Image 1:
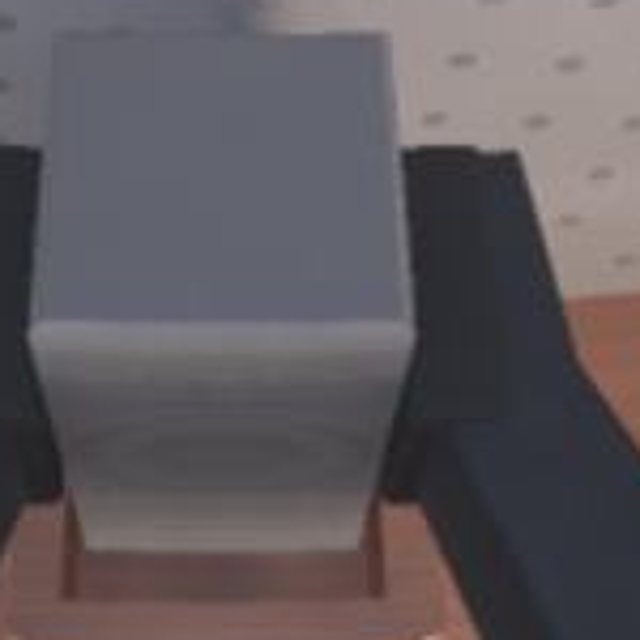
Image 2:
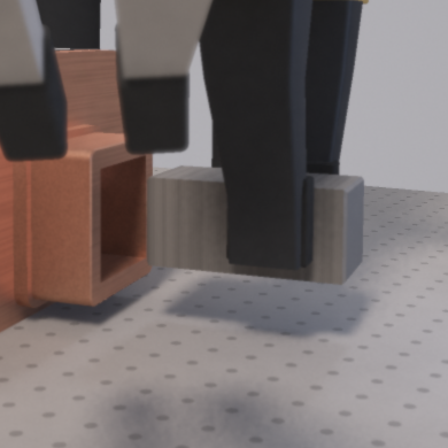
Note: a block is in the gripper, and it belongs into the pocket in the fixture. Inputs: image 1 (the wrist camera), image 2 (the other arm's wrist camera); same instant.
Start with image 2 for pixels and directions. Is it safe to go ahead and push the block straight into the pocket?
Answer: Yes. It's lined up and straight, so push it straight in.
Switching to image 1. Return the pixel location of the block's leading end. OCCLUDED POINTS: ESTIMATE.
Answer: (221, 438)
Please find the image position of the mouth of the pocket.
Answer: (223, 461)
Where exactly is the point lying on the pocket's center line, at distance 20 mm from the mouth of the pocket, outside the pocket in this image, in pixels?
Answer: (223, 384)
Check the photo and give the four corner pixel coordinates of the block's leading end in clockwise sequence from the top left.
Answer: (107, 334), (336, 334), (345, 544), (98, 544)
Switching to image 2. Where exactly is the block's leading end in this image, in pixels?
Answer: (162, 213)
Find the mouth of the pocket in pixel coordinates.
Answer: (124, 215)
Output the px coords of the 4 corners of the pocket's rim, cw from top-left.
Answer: (100, 168), (146, 154), (145, 257), (100, 283)
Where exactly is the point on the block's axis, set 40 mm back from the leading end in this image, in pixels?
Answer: (321, 225)
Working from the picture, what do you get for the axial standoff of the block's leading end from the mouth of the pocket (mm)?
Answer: 10 mm
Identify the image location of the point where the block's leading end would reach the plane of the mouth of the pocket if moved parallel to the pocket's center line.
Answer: (124, 210)
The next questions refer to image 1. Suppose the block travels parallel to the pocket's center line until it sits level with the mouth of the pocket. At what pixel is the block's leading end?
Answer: (221, 475)
